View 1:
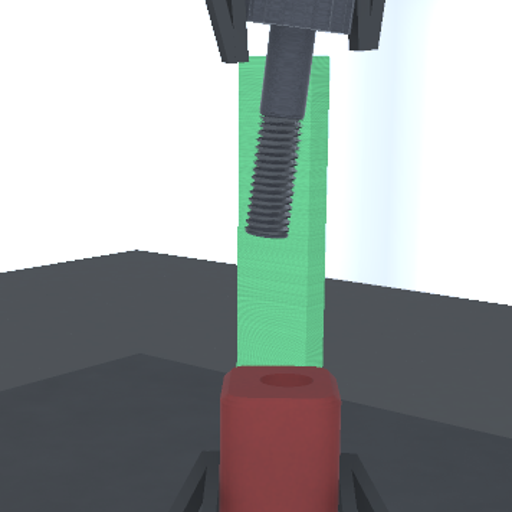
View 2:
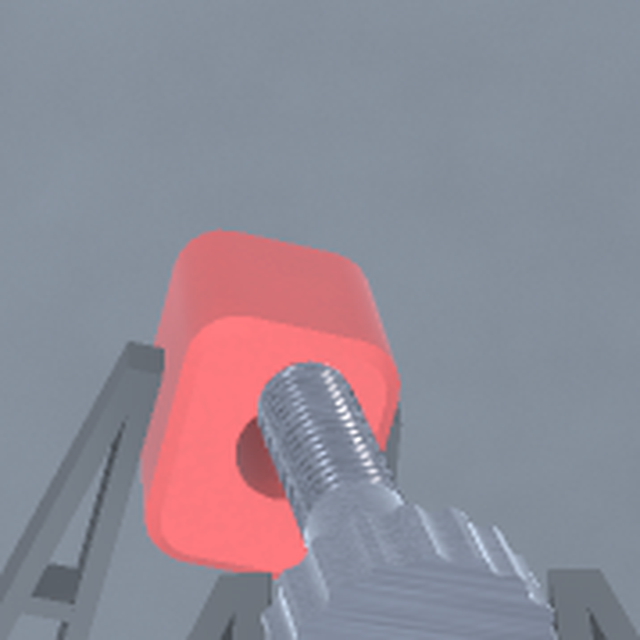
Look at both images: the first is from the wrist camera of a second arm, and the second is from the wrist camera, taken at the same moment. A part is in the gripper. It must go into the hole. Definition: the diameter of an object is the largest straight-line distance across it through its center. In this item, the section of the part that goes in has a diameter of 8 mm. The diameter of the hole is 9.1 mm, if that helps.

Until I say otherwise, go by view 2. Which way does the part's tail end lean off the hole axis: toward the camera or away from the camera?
away

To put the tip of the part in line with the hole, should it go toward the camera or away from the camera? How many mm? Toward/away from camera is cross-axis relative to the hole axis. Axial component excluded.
13.4 mm away

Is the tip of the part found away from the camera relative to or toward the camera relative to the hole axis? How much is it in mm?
13.4 mm toward

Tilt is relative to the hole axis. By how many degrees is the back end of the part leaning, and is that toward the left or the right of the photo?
5°, toward the right.

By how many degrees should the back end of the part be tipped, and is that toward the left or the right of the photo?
5°, toward the left.
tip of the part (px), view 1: (266, 234)
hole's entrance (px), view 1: (286, 380)
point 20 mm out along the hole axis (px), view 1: (288, 261)
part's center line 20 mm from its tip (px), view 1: (281, 118)
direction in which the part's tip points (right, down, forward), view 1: [-0.12, 0.96, 0.27]
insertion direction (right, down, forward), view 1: [-0.01, 0.98, 0.21]
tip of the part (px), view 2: (304, 404)
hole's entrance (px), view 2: (286, 453)
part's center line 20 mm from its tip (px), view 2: (355, 524)
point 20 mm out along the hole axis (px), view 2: (306, 546)
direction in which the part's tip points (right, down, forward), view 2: [-0.20, -0.38, 0.90]
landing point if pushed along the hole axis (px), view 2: (282, 309)
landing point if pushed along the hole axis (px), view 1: (264, 361)
